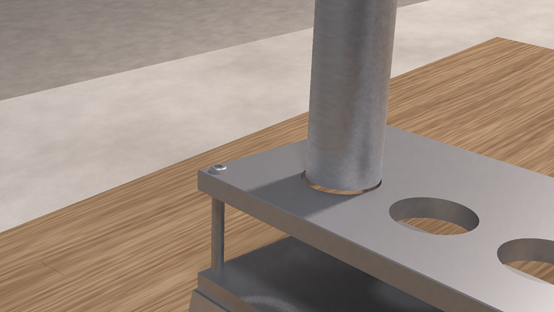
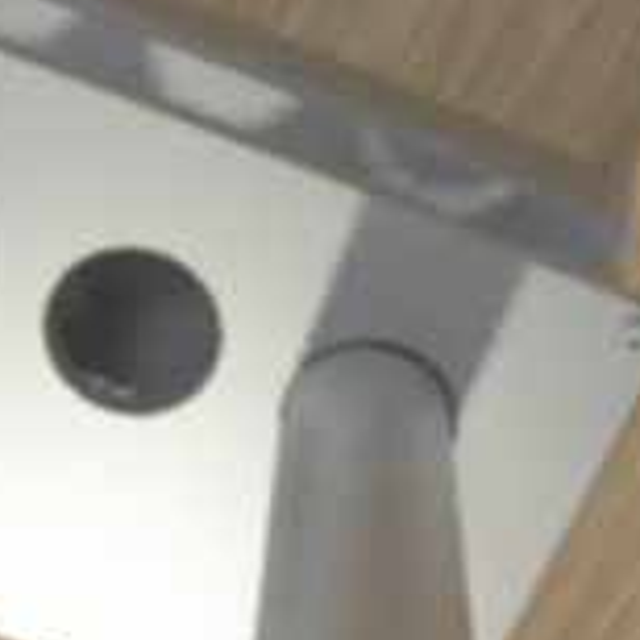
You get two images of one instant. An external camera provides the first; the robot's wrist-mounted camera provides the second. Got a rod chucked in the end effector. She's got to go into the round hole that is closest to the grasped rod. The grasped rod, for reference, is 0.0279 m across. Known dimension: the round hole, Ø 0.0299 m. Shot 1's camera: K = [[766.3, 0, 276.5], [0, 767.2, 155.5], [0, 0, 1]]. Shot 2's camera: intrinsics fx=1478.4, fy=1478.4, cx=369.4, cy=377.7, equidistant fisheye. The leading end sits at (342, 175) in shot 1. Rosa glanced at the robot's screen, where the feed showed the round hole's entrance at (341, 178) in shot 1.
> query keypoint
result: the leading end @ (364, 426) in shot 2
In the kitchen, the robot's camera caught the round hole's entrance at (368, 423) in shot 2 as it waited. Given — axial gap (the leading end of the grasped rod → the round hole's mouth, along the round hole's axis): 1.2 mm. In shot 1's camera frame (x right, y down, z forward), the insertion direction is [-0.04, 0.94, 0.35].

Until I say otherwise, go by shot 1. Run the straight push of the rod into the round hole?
Yes. It's lined up and straight, so guide it straight in.
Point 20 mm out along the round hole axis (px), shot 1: (344, 126)
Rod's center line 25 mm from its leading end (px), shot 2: (364, 498)
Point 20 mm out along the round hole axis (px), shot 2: (368, 480)
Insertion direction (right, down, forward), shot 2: [0.00, -0.40, 0.92]
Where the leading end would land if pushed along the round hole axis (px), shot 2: (364, 422)
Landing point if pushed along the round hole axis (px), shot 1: (342, 178)
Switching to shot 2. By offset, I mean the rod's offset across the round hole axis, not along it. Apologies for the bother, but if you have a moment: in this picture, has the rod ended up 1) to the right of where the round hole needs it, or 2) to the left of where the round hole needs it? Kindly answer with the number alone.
2
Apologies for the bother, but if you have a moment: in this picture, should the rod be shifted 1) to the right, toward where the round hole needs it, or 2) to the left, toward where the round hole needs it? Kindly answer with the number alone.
1
